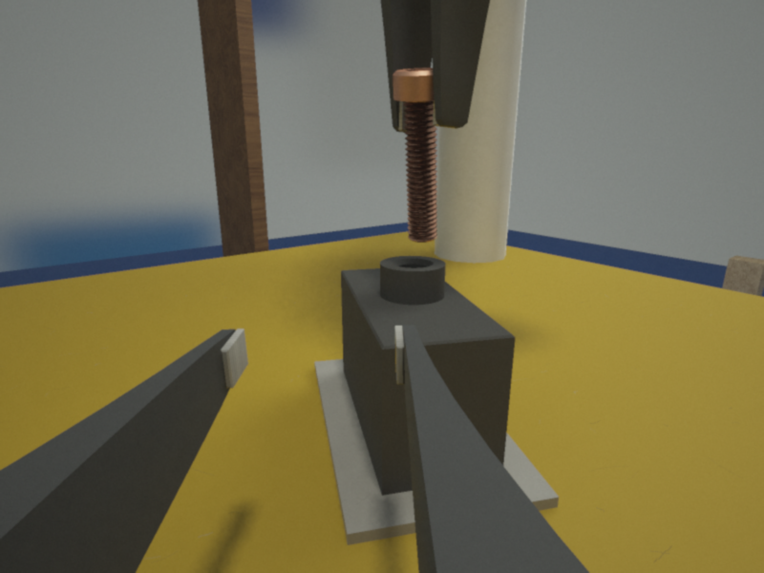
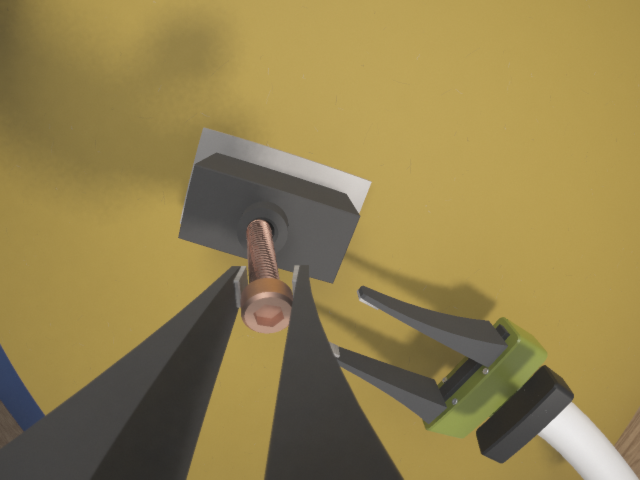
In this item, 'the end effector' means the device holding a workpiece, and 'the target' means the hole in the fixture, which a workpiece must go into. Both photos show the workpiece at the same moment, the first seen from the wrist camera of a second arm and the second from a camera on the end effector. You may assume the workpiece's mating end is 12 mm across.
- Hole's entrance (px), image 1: (412, 263)
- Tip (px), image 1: (422, 237)
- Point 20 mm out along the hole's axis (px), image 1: (413, 213)
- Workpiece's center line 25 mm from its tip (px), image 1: (421, 175)
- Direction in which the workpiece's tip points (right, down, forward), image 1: [0.05, 0.88, 0.48]
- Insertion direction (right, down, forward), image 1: [-0.01, 0.96, 0.30]
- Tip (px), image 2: (258, 230)
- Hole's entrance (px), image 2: (262, 232)
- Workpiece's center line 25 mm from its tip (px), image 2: (261, 257)
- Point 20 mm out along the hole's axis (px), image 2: (258, 247)
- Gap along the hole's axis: 9.9 mm
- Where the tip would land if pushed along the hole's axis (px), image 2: (260, 223)
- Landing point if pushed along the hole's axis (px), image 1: (421, 261)
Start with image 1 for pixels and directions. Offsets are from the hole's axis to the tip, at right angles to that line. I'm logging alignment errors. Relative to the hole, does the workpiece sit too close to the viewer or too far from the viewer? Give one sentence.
It sits too far from the viewer.
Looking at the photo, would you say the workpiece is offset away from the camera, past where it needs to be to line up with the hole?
Yes
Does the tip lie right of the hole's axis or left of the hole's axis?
Right
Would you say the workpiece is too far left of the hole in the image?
No
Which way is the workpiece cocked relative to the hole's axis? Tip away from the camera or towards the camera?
Away
